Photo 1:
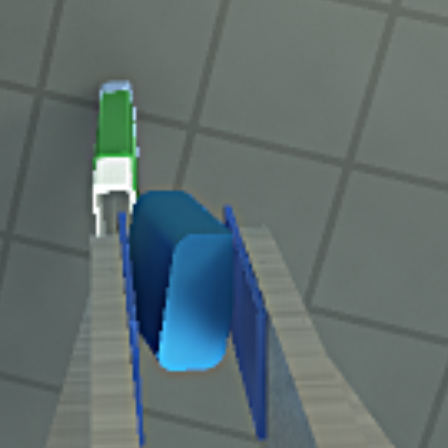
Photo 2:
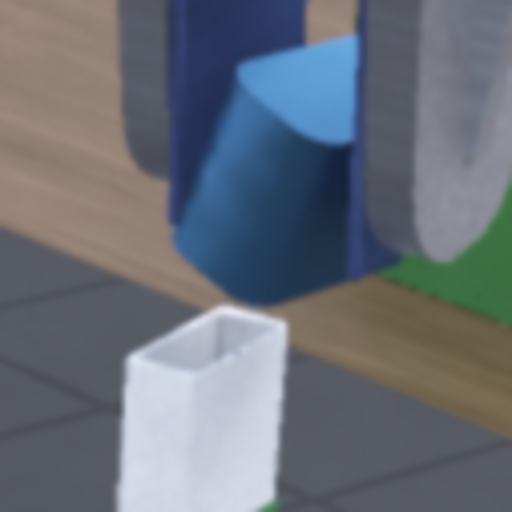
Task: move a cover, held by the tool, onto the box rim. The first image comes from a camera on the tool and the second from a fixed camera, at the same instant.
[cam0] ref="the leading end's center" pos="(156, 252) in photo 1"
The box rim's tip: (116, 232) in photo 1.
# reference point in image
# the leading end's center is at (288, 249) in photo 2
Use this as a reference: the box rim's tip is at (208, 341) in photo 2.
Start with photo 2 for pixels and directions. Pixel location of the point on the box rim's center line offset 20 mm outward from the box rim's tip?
(225, 113)
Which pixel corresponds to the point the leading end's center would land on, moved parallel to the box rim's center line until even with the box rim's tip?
(279, 359)
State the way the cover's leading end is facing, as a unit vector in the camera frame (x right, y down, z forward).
[-0.36, 0.74, 0.57]
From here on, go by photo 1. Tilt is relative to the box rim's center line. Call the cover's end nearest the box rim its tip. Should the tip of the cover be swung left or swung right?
It should be swung right.
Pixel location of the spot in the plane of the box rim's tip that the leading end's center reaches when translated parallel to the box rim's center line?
(154, 230)
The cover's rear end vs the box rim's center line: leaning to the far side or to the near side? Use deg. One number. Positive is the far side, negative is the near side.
4
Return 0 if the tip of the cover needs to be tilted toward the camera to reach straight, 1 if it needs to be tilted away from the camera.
1
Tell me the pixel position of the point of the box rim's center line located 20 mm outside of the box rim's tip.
(115, 282)
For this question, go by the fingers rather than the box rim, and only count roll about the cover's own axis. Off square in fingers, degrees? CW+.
+11°
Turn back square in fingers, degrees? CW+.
-11°
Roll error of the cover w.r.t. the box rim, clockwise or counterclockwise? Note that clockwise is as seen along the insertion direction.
Clockwise
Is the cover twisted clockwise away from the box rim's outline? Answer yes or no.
Yes
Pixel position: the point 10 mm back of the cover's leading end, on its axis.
(181, 281)
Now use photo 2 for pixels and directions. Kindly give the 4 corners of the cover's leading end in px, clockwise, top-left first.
(154, 237), (325, 186), (416, 262), (249, 317)
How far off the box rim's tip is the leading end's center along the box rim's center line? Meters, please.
0.0097 m
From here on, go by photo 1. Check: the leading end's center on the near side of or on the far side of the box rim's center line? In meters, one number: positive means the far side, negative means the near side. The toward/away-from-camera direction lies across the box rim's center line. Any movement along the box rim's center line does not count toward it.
-0.0004
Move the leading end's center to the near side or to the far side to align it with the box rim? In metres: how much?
0.0004 m to the far side
